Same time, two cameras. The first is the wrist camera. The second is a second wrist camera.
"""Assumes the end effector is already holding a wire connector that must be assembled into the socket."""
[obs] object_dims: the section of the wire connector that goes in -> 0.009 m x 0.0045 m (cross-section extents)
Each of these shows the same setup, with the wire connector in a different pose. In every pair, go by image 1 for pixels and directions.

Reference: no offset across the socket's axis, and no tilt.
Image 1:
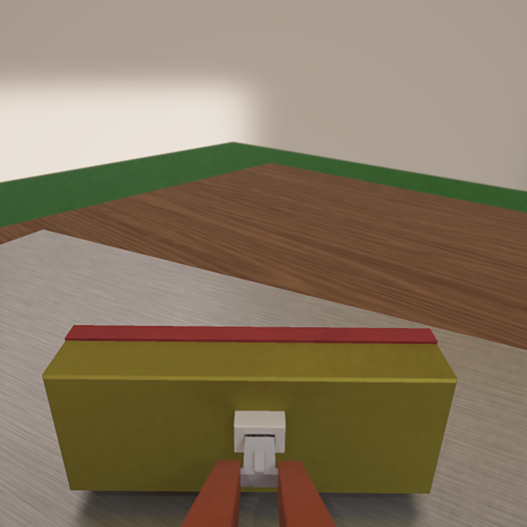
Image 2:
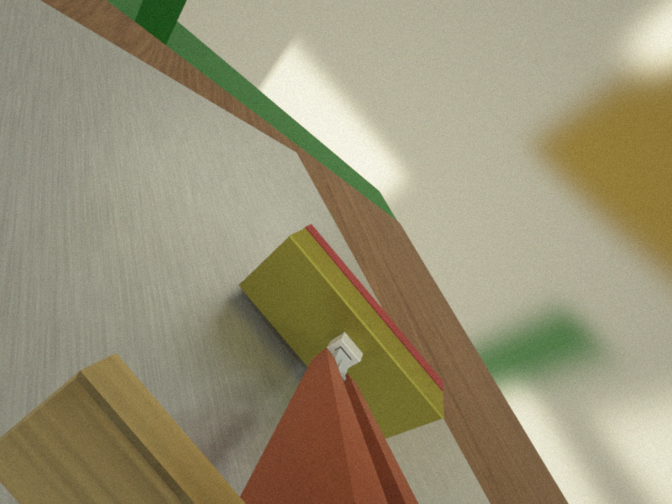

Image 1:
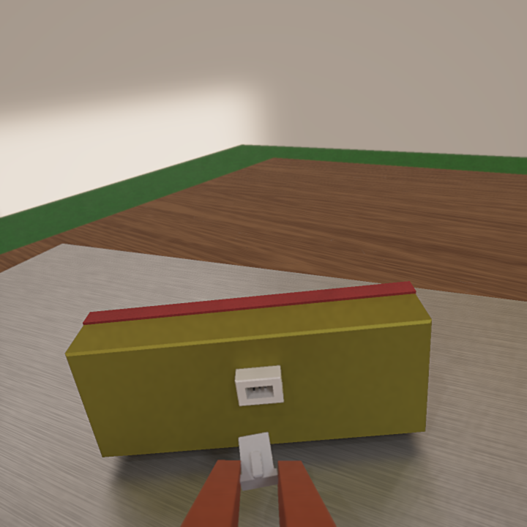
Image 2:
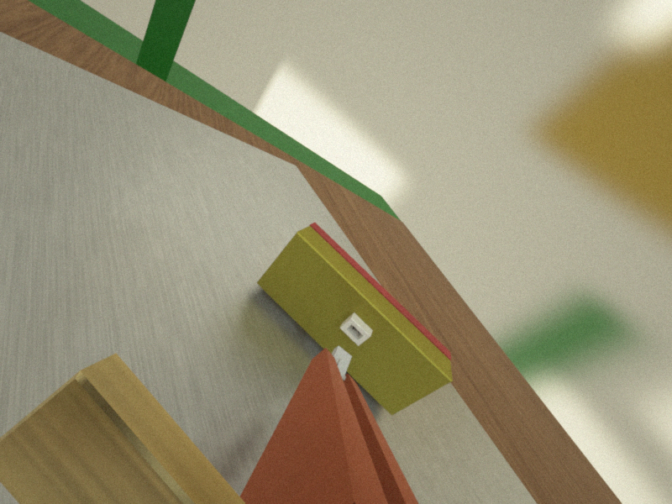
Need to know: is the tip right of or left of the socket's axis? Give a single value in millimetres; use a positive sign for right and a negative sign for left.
-1.5

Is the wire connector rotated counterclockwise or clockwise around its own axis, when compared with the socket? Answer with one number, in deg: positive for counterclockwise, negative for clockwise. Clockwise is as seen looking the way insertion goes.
+1

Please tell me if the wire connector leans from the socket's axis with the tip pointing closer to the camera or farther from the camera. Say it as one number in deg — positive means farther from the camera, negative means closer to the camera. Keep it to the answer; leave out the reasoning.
-11

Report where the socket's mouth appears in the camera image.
(259, 392)

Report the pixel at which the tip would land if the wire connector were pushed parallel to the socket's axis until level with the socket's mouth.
(255, 392)

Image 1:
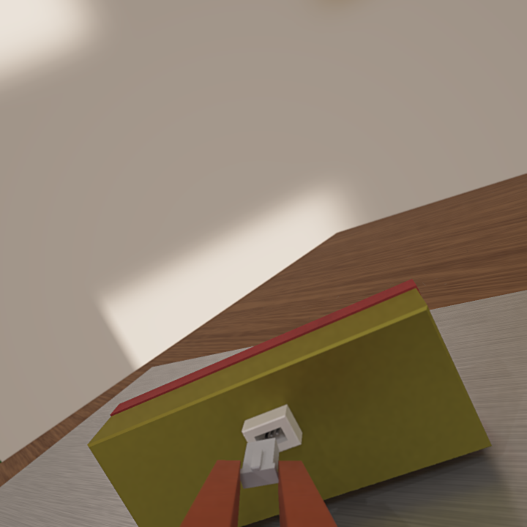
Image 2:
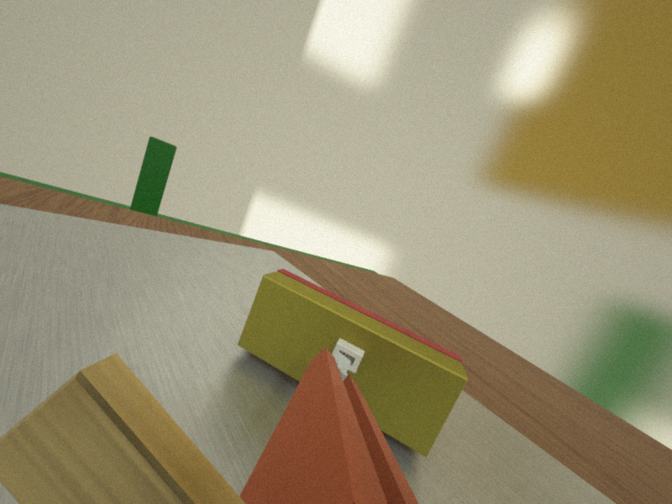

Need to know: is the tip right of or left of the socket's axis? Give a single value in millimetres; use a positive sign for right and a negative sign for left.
-1.9

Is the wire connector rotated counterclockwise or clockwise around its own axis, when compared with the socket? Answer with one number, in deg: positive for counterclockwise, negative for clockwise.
-12

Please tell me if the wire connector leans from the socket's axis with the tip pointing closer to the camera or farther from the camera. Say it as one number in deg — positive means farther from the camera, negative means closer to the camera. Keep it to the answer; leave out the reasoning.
-1

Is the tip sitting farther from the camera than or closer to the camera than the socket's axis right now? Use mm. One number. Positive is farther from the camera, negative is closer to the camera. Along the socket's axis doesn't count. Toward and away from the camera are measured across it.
+0.5

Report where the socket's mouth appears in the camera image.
(270, 438)

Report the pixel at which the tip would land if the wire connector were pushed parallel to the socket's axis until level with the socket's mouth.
(264, 438)

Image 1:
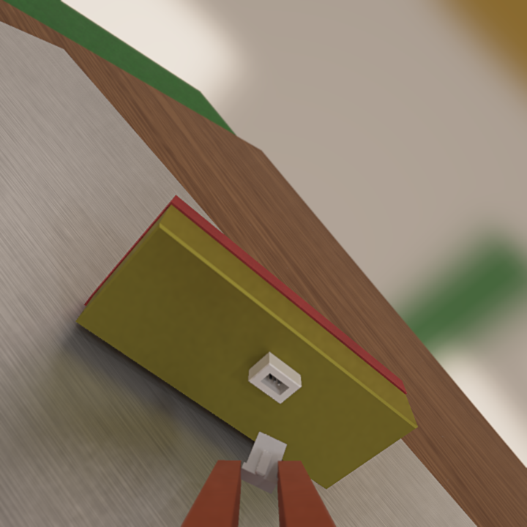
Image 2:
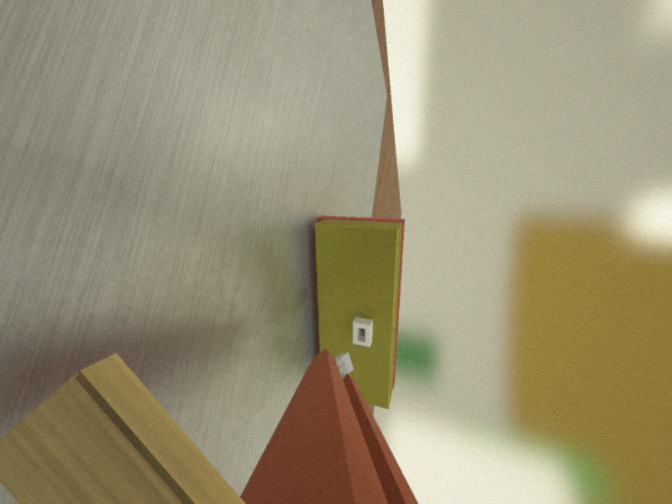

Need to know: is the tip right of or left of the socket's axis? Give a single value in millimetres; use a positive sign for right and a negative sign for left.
-1.2

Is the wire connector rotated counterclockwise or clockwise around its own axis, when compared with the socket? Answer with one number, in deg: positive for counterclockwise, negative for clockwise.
+26

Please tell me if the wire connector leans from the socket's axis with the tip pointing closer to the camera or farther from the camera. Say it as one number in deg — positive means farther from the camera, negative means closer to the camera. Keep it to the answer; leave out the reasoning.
-3

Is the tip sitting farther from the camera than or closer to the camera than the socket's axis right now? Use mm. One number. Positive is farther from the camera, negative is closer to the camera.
-0.5

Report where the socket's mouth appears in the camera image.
(274, 384)

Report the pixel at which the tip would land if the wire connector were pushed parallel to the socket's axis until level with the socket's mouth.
(271, 383)

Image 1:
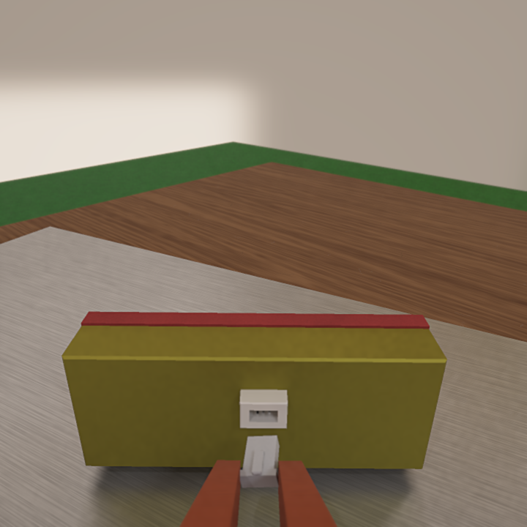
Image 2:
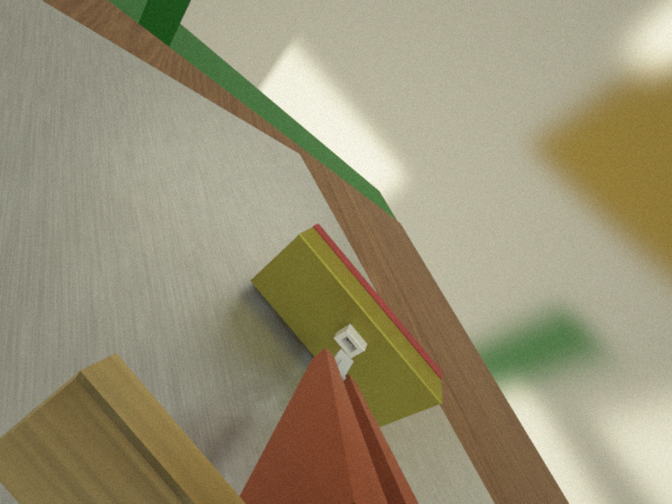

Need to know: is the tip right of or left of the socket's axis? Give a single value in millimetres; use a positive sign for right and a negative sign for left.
0.0

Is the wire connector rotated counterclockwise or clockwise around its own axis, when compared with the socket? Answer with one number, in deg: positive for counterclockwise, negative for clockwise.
+10

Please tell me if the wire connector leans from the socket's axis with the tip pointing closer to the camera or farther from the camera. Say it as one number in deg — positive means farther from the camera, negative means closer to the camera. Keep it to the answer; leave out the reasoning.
-4

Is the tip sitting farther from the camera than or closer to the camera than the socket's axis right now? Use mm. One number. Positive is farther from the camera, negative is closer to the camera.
-1.9

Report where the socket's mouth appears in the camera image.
(263, 416)

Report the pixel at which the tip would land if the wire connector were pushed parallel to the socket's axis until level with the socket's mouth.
(263, 412)
